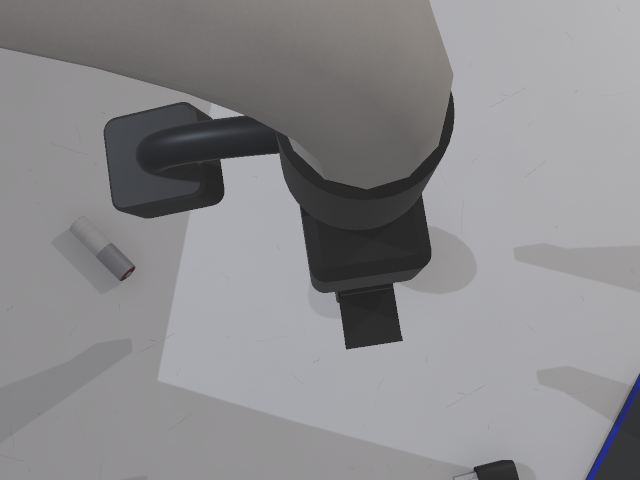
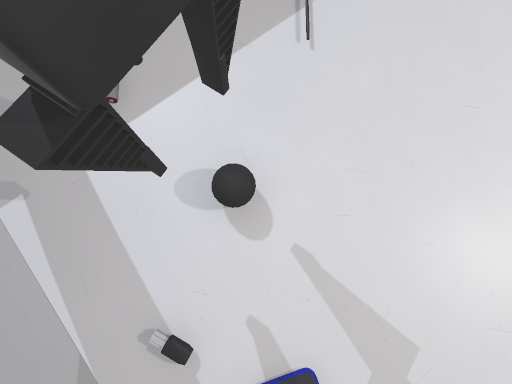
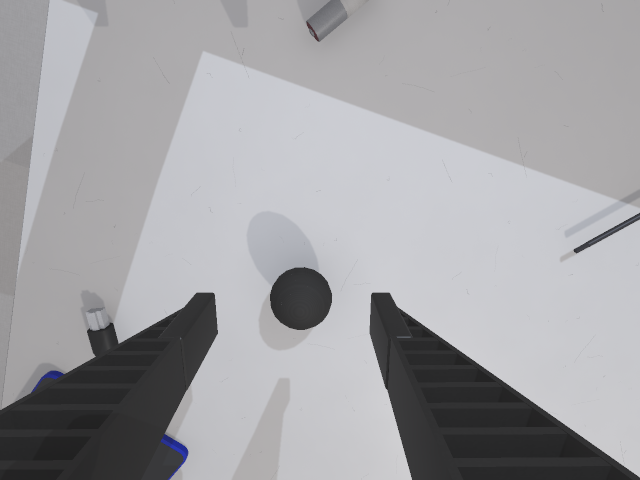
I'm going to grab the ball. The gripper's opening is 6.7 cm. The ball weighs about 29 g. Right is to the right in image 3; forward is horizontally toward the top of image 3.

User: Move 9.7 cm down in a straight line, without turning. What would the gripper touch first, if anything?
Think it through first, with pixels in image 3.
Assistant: Path of the gripper's tip: (293, 313) to (302, 250)
Height above the table: 11.8 cm to 2.1 cm
Nothing is in the way.
Answer: Nothing
